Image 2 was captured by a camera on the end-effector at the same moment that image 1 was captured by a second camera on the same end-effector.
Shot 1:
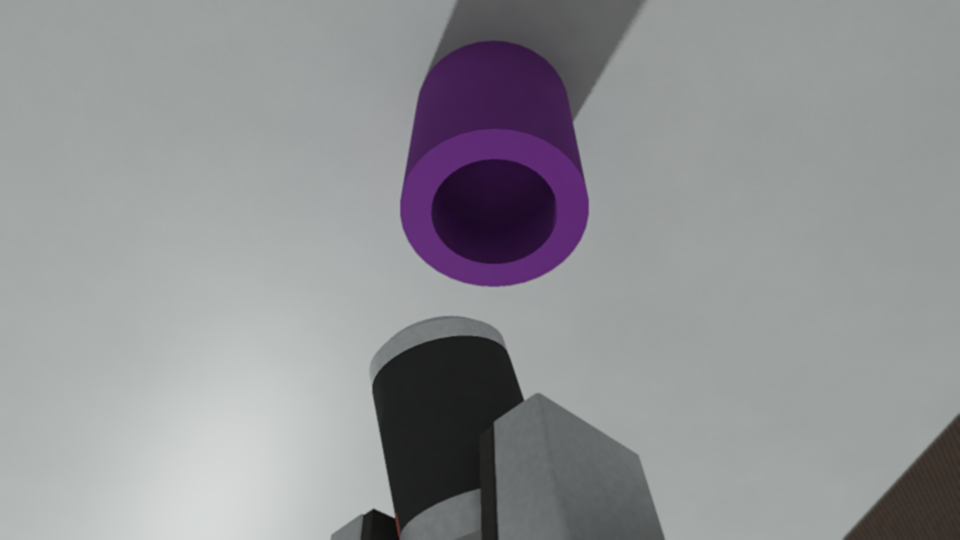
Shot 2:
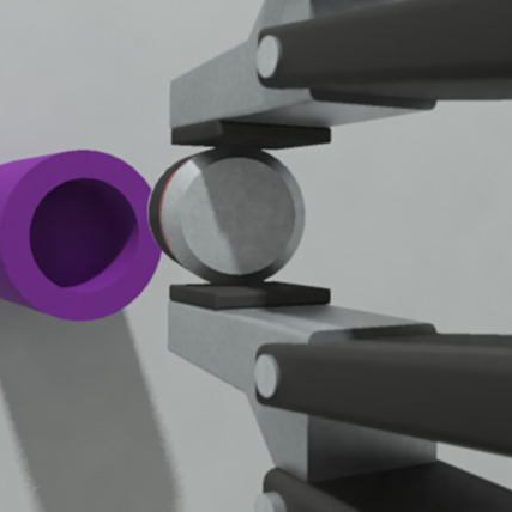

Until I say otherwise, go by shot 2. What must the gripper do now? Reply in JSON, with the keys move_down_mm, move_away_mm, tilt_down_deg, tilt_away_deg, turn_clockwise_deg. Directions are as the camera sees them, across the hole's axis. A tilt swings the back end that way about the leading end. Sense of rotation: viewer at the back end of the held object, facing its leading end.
{"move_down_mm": 5.2, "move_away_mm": -7.8, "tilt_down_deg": -2, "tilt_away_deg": 19, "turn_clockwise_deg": 0}
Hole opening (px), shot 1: (494, 214)
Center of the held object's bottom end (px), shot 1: (435, 349)
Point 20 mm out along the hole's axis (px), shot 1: (495, 280)
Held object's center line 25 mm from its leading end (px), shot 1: (476, 509)
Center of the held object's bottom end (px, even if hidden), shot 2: (203, 211)
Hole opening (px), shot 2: (85, 235)
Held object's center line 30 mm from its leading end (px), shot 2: (234, 215)
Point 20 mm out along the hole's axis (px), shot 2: (122, 237)
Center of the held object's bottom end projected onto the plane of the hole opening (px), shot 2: (121, 211)
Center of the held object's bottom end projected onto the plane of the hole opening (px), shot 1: (446, 206)
